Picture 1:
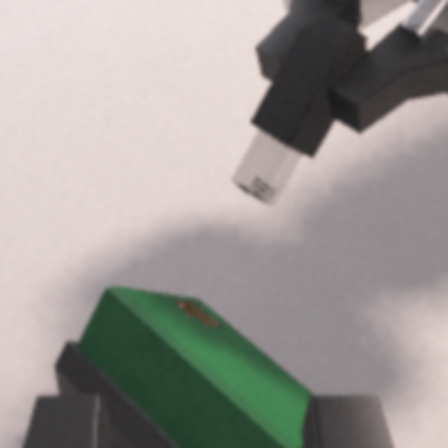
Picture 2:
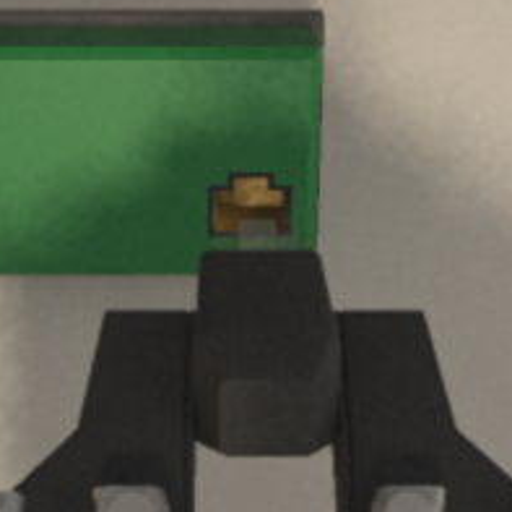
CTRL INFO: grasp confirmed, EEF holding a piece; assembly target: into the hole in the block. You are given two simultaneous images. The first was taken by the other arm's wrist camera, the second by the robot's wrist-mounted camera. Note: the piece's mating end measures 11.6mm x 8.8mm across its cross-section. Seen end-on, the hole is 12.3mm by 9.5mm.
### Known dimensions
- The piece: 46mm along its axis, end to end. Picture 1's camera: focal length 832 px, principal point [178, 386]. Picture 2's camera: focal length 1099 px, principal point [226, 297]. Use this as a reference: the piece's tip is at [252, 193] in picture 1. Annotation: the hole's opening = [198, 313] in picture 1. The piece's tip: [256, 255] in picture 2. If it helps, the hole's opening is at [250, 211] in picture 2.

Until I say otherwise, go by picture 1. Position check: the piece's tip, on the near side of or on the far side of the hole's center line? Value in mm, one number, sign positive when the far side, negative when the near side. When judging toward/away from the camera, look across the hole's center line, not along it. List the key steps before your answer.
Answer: Picture 1: tip at [252, 193], hole at [198, 313]
Picture 2: tip at [256, 255], hole at [250, 211]
Let g be the gap along the axis, d the offset away from picture 1's camera, and s the offset to the right in picture 1
s ≈ -3.4 mm
In picture 1 it looks 34.2 mm out along the axis: 0.96 g + 0.27 d = 34.2
In picture 2 it looks 6.2 mm out along the axis: 0.32 g + 0.82 d + 0.48 s = 6.2
Solving: g = 37.0 mm, d = -4.9 mm
Final answer: -4.9
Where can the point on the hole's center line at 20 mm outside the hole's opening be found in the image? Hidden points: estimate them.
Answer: [233, 252]
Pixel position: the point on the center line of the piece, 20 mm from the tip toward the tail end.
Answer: [291, 123]
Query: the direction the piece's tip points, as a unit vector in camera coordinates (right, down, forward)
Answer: [-0.47, 0.81, 0.36]
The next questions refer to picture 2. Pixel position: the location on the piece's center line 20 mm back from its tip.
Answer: [260, 313]
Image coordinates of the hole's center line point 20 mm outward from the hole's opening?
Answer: [252, 252]
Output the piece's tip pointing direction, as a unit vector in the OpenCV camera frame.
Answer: [0.00, -0.39, 0.92]
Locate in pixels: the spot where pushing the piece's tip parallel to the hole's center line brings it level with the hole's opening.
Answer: [251, 178]
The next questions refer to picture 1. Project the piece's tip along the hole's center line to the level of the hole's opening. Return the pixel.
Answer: [186, 311]
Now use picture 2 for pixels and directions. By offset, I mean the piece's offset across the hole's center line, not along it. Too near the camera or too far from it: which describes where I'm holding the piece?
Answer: Too near the camera.
